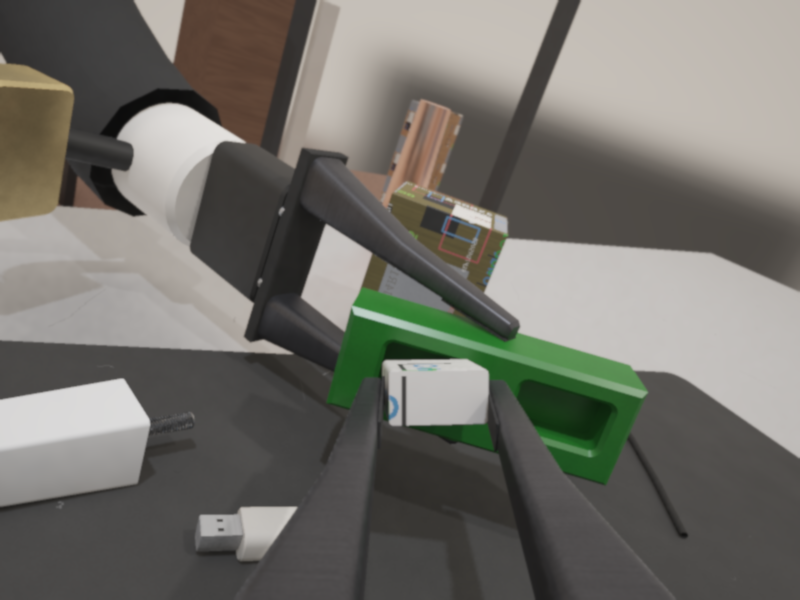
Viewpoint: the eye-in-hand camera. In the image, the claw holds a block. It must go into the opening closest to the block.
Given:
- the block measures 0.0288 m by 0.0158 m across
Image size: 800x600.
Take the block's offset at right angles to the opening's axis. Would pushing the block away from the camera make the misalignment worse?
No
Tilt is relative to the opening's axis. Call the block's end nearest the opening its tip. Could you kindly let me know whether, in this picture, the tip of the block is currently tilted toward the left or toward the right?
The tip is tilted toward the left.
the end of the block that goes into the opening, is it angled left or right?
left
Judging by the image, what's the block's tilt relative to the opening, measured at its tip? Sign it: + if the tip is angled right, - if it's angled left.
-9°
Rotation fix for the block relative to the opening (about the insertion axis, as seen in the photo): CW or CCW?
CW
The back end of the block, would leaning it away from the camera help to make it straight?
Yes
